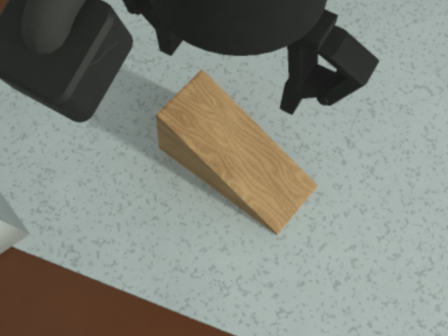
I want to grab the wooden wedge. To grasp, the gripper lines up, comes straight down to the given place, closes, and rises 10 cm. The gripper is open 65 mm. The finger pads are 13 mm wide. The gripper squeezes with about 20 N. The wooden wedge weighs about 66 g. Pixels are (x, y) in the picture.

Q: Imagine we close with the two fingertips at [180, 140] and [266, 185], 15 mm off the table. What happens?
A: A finger hits the wooden wedge on the way in.
